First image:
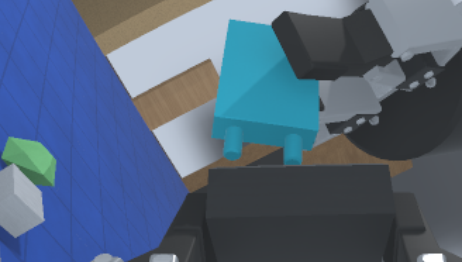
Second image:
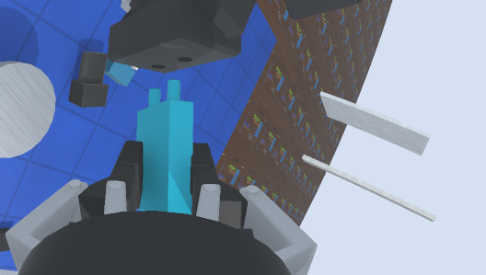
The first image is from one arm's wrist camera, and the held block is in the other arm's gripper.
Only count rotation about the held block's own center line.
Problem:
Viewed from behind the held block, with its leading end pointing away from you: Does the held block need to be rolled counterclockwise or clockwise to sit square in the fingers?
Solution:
counterclockwise
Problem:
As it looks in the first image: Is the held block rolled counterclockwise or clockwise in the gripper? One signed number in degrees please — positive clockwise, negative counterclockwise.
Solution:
-29
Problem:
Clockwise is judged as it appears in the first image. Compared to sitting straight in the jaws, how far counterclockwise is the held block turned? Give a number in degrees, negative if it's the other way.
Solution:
+29
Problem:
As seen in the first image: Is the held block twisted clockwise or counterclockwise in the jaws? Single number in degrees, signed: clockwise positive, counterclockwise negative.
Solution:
-29
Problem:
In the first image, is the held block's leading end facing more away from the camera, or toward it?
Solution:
toward
